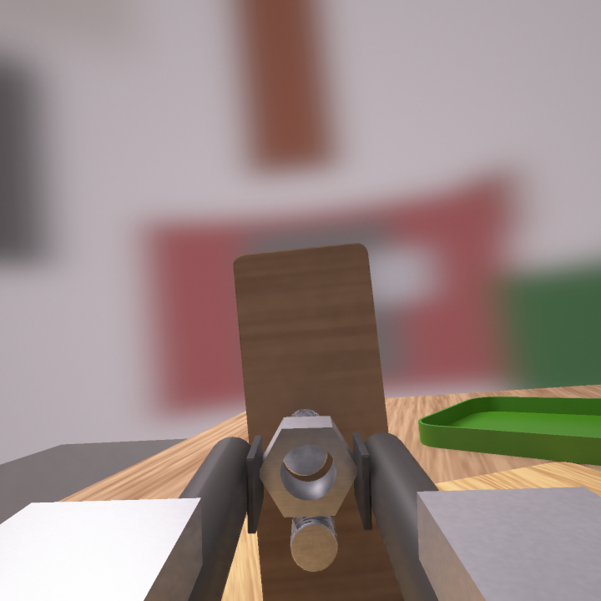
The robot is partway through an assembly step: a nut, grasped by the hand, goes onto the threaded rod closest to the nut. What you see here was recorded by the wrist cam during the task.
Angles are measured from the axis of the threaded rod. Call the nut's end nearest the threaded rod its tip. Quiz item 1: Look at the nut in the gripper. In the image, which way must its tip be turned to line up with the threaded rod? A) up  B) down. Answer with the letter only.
B
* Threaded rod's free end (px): (304, 452)
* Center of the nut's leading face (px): (308, 456)
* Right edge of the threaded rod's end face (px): (327, 452)
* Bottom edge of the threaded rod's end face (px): (304, 476)
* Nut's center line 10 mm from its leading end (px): (308, 471)
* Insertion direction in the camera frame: [0.00, 0.08, 1.00]
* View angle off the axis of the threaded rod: 14 degrees
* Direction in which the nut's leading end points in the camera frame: [0.00, 0.01, 1.00]
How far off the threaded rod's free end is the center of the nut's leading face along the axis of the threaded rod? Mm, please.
Unclear from nearly end-on: roughly 1 to 13 mm. A look from the side would help.
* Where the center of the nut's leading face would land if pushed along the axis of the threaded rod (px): (308, 452)
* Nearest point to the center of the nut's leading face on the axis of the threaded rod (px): (304, 456)
